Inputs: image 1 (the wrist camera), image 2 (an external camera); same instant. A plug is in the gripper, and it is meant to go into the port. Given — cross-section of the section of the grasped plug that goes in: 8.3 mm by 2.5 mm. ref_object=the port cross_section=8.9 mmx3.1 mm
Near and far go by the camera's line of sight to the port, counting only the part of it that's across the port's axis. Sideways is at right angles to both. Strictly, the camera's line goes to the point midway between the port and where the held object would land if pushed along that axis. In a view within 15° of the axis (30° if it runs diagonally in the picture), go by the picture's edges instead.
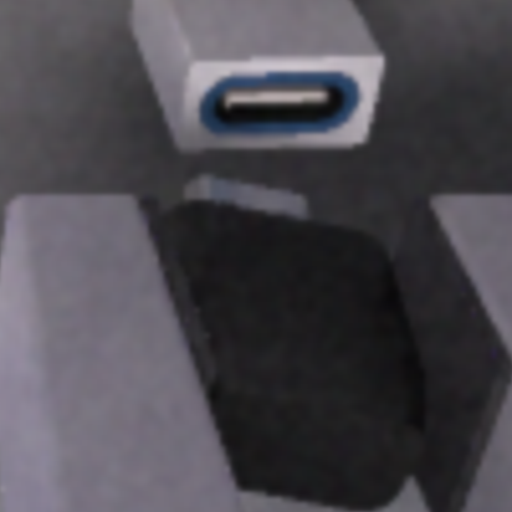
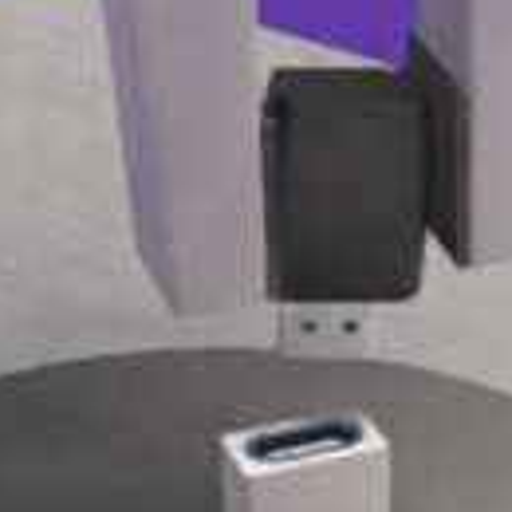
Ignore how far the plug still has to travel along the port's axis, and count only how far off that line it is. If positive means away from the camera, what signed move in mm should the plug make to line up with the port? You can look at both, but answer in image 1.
-1 mm

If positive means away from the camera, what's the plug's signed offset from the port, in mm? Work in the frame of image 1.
+1 mm
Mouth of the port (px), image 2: [304, 441]
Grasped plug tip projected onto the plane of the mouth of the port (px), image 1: [223, 145]
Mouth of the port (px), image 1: [279, 103]

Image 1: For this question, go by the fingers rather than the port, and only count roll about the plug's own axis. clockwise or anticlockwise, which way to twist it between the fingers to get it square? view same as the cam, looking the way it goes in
anticlockwise

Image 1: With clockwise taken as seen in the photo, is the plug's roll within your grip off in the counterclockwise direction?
No
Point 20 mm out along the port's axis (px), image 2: [298, 234]
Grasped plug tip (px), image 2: [324, 354]

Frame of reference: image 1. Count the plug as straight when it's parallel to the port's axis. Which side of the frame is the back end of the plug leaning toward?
Left
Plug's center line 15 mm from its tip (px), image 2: [339, 196]

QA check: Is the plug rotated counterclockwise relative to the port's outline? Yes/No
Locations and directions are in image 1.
No

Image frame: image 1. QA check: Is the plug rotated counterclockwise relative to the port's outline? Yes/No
No
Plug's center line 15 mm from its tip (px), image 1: [277, 341]

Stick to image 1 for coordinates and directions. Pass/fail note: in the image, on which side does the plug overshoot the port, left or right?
Left
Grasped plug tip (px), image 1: [245, 198]
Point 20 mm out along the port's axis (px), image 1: [363, 286]
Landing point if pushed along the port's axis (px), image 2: [325, 416]

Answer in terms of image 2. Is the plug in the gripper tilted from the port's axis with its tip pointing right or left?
Left

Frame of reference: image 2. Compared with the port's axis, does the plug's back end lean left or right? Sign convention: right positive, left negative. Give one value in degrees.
6
